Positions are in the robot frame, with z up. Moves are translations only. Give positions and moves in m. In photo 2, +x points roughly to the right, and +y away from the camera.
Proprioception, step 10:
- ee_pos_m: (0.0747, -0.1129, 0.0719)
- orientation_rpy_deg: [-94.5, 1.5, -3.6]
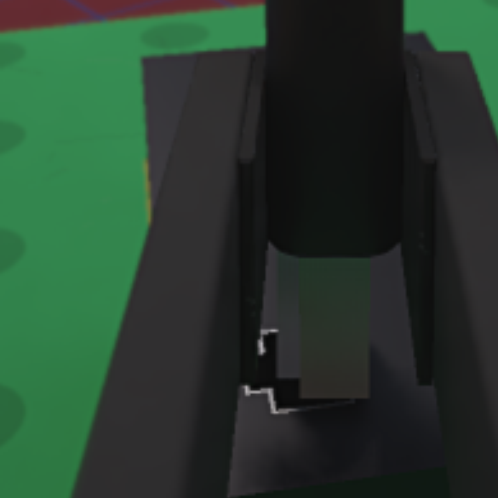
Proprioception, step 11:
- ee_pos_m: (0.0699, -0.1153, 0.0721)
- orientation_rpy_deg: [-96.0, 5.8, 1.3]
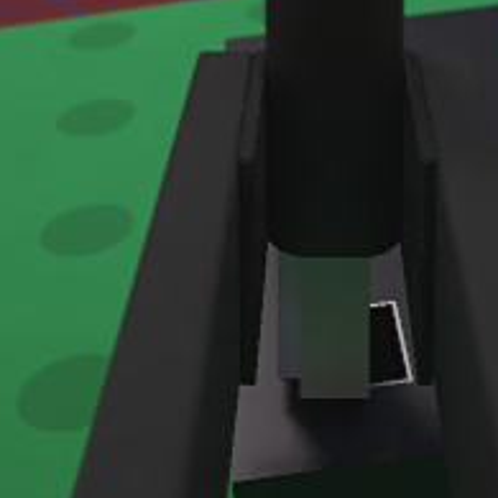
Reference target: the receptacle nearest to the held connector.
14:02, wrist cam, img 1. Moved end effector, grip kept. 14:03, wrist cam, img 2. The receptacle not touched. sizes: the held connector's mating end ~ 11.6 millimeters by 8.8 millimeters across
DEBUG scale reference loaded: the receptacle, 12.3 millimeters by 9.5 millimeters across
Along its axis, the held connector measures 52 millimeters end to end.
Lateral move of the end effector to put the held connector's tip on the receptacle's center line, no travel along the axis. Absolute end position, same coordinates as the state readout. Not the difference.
(0.0730, -0.1110, 0.0721)
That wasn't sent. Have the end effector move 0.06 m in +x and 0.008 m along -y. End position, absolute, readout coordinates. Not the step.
(0.1299, -0.1233, 0.0721)
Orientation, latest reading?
[-96.0, 5.8, 1.3]
